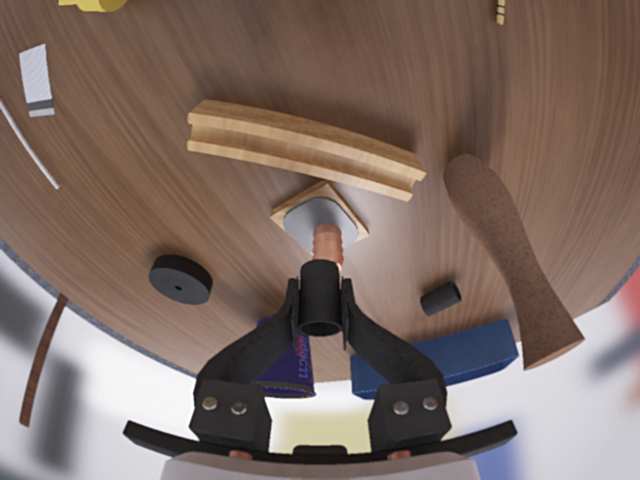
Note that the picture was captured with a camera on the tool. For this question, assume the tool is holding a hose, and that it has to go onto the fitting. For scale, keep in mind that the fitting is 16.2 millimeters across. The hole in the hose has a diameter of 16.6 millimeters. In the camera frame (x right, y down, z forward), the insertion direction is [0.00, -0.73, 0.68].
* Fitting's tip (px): (328, 268)
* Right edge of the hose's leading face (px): (339, 269)
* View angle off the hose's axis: 56 degrees
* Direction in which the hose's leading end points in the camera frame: [0.00, -0.75, 0.66]
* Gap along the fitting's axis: 0.001 m
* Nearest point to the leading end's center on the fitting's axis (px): (328, 270)
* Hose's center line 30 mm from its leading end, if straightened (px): (319, 327)
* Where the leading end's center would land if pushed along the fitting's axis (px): (319, 267)
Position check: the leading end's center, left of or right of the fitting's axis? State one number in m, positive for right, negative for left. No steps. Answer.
-0.004
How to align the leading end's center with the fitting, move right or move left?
Right
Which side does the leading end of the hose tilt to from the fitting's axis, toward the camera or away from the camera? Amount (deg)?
Toward, 2 degrees
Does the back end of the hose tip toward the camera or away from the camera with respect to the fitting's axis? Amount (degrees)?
Away, 2 degrees
